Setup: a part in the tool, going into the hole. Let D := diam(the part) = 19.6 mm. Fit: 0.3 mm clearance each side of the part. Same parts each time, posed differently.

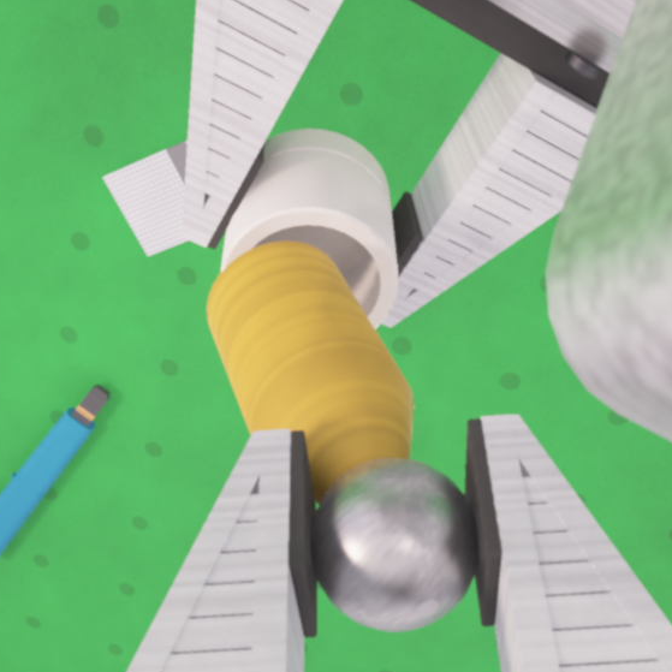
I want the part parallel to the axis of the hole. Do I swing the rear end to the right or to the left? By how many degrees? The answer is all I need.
Left, 17 degrees
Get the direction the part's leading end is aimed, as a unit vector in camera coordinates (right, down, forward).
[-0.33, -0.58, 0.75]

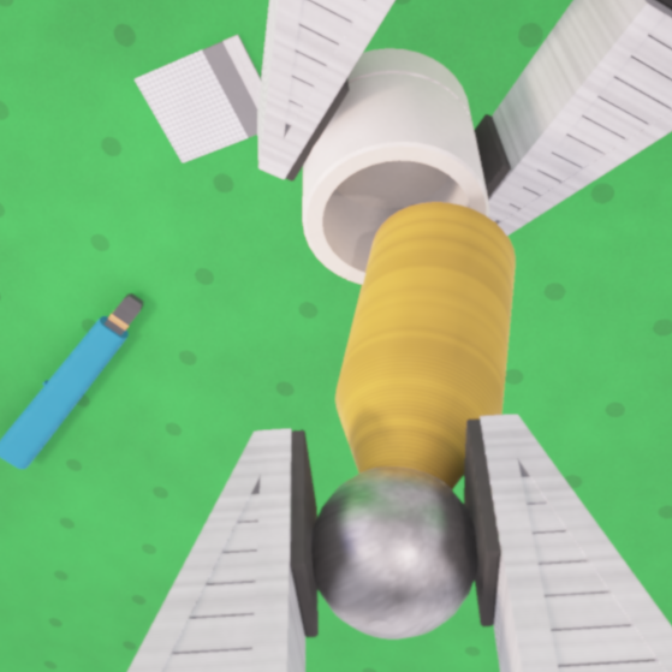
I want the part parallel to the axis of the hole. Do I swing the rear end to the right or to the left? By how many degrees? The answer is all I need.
Right, 12 degrees
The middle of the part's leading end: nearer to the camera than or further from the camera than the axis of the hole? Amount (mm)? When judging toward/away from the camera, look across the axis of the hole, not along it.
Further, 4 mm
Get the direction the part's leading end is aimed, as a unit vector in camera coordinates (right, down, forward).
[0.17, -0.72, 0.67]
